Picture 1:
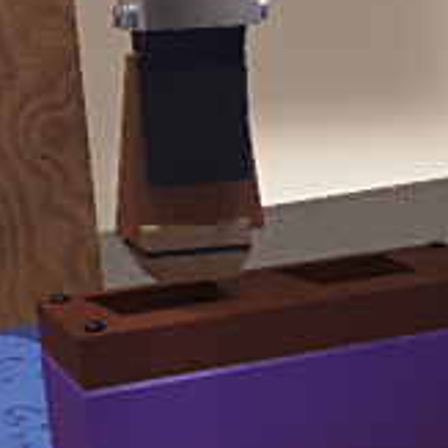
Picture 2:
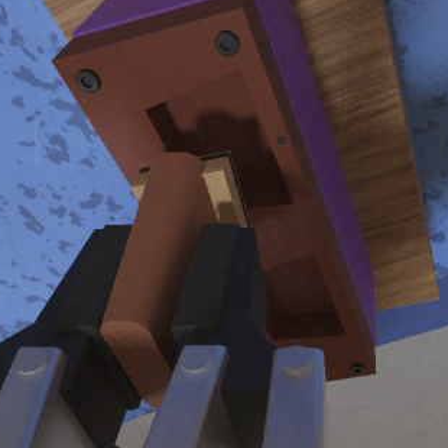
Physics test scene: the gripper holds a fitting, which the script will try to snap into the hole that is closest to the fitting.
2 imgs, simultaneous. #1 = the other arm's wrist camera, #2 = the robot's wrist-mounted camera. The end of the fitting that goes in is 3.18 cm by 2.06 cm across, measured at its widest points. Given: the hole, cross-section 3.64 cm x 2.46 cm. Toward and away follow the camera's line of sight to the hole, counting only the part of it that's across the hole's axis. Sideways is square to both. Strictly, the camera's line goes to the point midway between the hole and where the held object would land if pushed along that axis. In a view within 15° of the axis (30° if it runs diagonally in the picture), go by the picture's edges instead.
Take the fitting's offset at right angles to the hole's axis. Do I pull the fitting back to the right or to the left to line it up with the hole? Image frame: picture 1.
left
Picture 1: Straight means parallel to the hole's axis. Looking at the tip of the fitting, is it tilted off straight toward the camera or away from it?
Away
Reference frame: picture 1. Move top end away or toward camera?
away
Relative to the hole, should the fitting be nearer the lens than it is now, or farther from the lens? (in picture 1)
Farther
